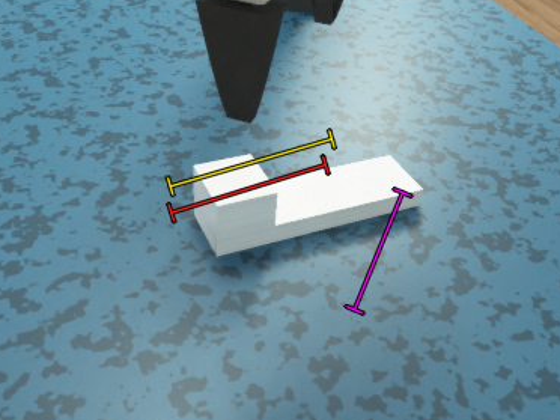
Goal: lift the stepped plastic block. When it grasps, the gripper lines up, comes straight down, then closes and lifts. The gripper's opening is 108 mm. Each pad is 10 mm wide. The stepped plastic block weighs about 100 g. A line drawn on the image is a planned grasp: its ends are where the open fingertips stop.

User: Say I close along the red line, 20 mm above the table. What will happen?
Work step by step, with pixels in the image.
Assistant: Open fingertips: (171, 212) and (325, 164)
Way in: clear.
The fingers overlap it by 18 mm from their tips.
Width at the pads: 37 mm
Once gripped, the pads press on it about 5° from head-on.
Weight: about 100 g
Center of mass: (286, 199), 37 mm horizontally from the middle of where it's gripped
The pads can hold that.
Answer: It's held firmly, and lifts cleanly.
